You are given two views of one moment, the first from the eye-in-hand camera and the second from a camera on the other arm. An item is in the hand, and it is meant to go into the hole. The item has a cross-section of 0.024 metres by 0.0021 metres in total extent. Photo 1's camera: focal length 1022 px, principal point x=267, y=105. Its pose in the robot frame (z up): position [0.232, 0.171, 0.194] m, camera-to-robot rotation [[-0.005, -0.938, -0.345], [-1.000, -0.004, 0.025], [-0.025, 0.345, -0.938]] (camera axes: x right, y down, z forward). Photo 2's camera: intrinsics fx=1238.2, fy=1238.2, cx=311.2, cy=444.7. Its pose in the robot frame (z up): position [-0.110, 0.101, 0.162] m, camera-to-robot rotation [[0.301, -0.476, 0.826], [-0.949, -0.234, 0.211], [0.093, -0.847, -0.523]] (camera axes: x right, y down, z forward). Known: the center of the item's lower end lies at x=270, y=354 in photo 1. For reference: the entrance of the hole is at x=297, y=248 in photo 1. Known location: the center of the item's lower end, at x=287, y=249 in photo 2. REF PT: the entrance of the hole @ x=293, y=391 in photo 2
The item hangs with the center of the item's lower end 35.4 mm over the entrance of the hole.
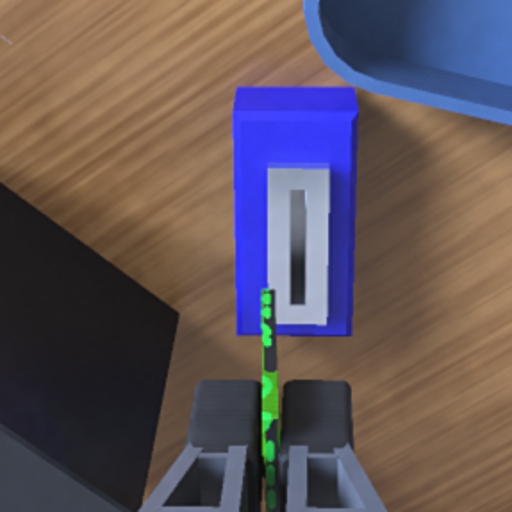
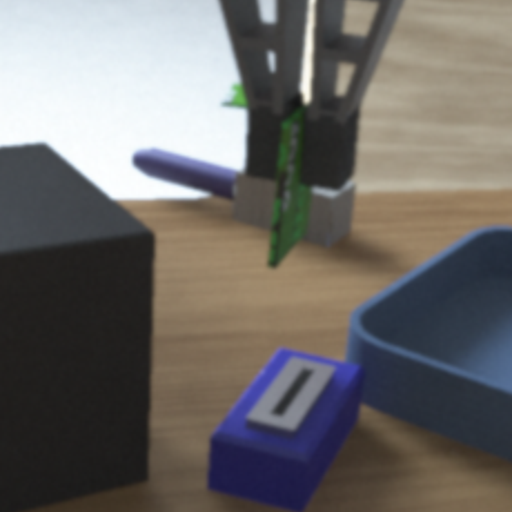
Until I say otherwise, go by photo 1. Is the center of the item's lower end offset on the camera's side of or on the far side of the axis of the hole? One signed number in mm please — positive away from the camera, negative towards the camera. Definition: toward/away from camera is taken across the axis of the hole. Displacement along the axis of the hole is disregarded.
0.1
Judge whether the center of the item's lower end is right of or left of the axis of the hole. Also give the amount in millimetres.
4.5 mm left
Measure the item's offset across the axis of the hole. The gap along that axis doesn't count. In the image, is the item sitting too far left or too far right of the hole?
Left
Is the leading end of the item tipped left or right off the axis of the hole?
Left
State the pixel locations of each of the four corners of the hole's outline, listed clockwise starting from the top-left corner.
x=289, y=189, x=306, y=189, x=305, y=305, x=289, y=305
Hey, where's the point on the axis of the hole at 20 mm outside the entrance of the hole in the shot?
x=298, y=303
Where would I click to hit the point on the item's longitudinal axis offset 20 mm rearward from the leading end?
x=272, y=435
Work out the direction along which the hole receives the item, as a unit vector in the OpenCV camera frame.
[0.03, -0.35, 0.94]
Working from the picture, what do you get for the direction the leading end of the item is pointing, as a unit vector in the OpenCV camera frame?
[-0.01, -0.34, 0.94]
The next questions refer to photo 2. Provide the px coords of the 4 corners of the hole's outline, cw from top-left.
x=303, y=367, x=315, y=370, x=282, y=416, x=269, y=413
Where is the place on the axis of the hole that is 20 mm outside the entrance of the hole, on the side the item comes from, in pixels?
x=300, y=315
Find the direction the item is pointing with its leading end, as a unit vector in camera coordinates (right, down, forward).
[-0.12, 0.84, 0.53]
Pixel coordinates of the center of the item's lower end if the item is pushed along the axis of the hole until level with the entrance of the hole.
x=275, y=387
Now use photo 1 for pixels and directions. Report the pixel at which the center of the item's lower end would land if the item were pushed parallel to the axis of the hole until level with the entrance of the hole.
x=274, y=248
